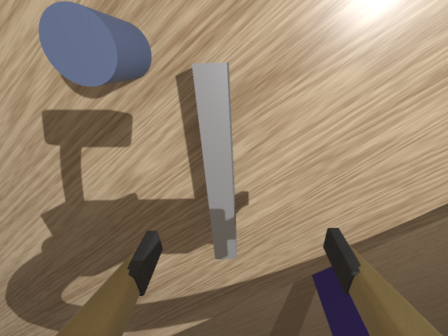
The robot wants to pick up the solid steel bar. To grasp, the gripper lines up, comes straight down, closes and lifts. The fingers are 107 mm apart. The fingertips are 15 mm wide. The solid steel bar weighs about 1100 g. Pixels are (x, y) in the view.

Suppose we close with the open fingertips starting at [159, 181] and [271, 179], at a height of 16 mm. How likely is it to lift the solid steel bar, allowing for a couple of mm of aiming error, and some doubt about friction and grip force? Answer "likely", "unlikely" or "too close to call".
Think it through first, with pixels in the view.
Way in: clear.
The fingers overlap it by 15 mm from their tips.
Width at the pads: 23 mm
Once gripped, the pads press on it head-on.
Weight: about 1100 g
Center of mass: [220, 175], 4 mm horizontally from the middle of where it's gripped
The pads can hold that.
Answer: likely
